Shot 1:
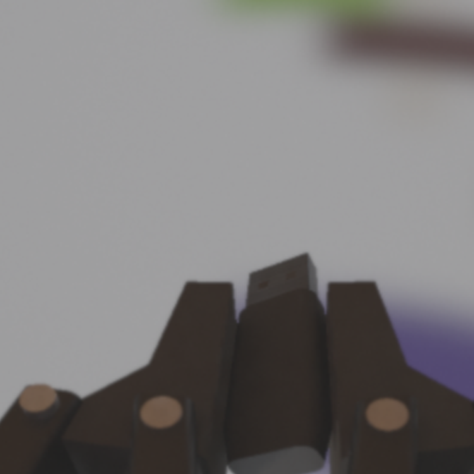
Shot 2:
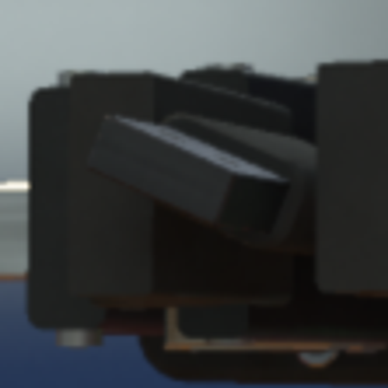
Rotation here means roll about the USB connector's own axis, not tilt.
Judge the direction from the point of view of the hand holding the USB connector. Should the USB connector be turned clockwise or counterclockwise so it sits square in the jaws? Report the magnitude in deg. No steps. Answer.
clockwise, 24 deg

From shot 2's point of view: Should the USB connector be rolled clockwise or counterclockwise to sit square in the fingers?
counterclockwise

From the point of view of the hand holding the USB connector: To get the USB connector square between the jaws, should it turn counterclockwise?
no

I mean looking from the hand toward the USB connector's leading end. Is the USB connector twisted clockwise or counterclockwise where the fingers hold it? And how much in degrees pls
counterclockwise, 24 deg
